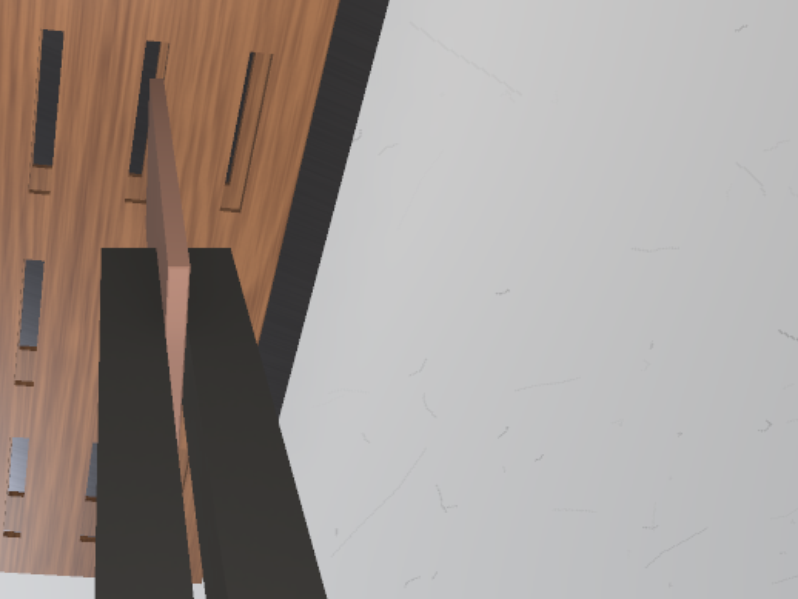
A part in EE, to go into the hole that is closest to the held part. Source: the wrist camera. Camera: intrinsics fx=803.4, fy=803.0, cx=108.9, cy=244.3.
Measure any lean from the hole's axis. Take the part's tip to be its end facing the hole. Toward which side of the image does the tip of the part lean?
Right

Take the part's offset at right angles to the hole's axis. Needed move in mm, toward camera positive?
6 mm

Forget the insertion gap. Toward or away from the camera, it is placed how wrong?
Too far away from the camera

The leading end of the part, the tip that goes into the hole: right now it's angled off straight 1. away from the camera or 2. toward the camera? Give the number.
2

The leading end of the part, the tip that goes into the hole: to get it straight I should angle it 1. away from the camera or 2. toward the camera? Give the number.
1

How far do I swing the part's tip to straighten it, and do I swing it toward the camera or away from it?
3°, away from the camera

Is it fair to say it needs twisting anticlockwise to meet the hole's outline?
No

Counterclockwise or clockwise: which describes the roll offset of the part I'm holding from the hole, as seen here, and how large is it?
Counterclockwise, 6°.

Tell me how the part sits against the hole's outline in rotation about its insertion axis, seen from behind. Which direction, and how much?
Counterclockwise, 6 degrees
